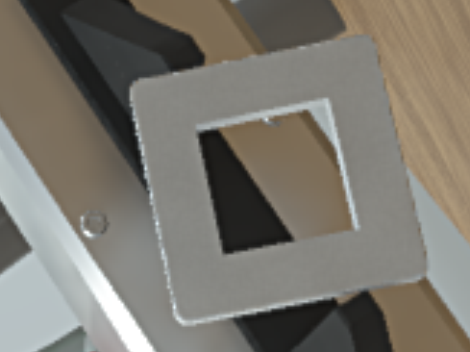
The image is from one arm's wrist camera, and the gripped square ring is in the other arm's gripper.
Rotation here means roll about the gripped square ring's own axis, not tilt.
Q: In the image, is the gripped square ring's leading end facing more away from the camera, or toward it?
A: Toward
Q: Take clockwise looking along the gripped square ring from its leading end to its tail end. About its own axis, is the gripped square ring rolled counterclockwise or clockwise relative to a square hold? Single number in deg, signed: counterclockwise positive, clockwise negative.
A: -22
